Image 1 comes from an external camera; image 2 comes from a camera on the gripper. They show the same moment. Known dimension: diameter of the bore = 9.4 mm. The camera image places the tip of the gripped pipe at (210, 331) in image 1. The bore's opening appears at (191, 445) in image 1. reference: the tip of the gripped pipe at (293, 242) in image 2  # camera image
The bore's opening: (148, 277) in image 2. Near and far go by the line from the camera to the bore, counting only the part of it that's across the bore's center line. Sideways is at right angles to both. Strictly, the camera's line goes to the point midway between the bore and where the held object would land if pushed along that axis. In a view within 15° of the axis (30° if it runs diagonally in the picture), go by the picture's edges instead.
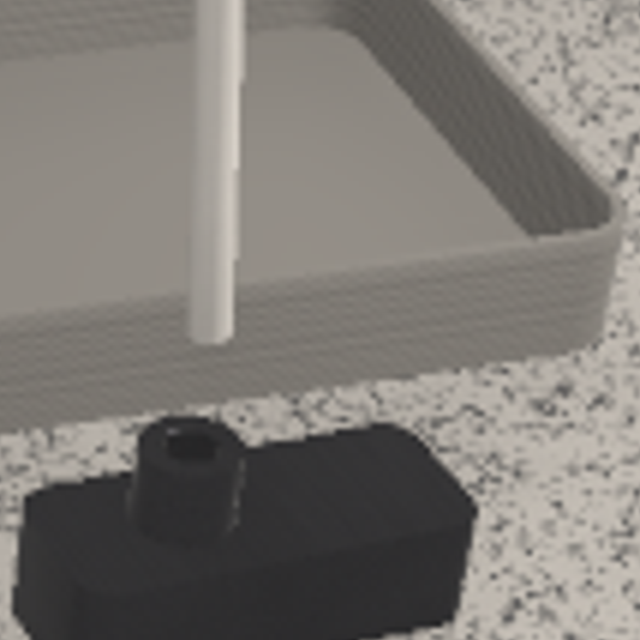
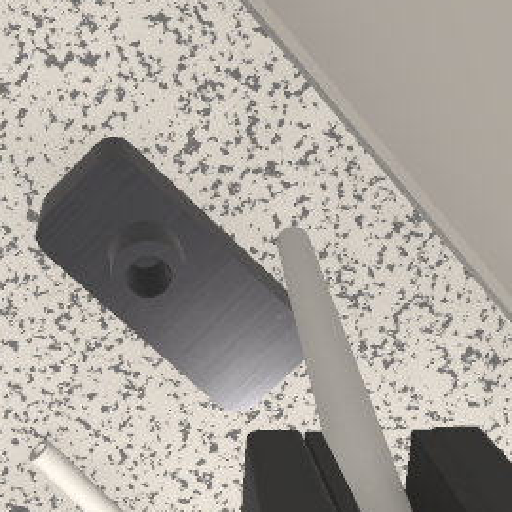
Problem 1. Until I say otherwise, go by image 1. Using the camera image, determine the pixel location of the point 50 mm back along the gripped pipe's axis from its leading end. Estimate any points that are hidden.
(217, 78)
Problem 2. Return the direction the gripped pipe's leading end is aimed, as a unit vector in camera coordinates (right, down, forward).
[0.07, 0.72, 0.69]
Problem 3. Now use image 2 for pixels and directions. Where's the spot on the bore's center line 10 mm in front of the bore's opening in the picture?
(151, 294)
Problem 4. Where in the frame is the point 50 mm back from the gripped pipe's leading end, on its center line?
(318, 324)
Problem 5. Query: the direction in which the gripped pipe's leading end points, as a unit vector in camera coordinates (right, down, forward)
[0.09, -0.22, 0.97]
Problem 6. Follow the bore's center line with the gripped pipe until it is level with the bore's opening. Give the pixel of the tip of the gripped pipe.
(292, 241)
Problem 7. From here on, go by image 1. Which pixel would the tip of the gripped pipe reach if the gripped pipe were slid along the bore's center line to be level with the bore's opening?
(209, 334)
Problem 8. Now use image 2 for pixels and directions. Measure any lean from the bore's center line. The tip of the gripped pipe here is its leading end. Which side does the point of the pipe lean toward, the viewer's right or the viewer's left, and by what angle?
The viewer's right, 5°
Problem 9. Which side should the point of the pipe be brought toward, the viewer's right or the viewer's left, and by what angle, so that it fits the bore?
The viewer's left, 5°
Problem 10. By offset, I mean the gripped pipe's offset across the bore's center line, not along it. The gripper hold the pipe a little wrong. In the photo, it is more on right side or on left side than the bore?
Right side
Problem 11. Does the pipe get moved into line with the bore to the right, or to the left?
left
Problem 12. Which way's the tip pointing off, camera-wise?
Away from the camera.
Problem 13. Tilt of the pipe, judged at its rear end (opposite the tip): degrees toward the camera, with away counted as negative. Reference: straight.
6°
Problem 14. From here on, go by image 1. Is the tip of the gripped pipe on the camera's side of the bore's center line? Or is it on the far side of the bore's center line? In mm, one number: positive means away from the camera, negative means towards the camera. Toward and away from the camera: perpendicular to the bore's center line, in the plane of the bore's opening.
+33
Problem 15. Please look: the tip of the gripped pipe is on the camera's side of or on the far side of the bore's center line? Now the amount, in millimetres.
Far side, 33 mm
